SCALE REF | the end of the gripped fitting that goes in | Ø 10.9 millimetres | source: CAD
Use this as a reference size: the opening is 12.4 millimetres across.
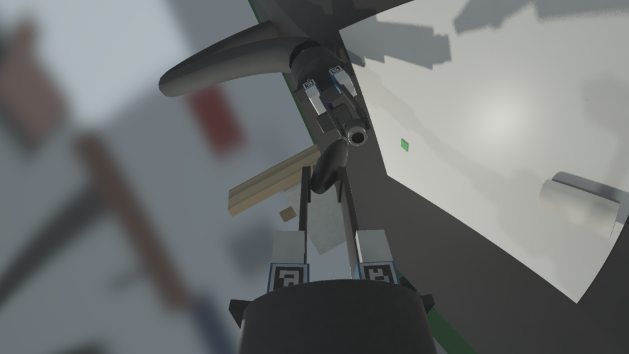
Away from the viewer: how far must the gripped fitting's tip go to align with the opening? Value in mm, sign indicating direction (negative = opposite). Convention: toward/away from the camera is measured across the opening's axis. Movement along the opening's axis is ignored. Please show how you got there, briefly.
Tip at (343, 141), opening at (358, 138)
Gap along the axis ≈ 7.2 mm
Pushed straight in, it lands at (342, 137)
Its miss has a component of 4.3 px toward the viewer
Scale that way ≈ 0.88 px/mm
Offset = 4.3 / 0.88 = 4.9 mm
Answer: 4.9
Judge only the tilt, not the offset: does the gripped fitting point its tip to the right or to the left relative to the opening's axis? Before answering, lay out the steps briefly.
Tip at (343, 141)
50 mm back along its center line: (326, 172)
If it were straight, that would be at (350, 174)
The difference has a component of 22.4 px to the left
At about 1.27 px/mm, that's 22.4 / 1.27 = 17.6 mm
Its back end leans asin(17.6 / 50) = 21° that way, so its tip points to the right
Answer: Right
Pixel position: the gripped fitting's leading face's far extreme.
(344, 146)
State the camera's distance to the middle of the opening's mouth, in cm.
24.2 cm
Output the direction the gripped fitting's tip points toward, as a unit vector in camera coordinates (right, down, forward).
[0.36, -0.59, 0.72]
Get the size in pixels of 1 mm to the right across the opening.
1.0
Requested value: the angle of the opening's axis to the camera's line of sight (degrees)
32°
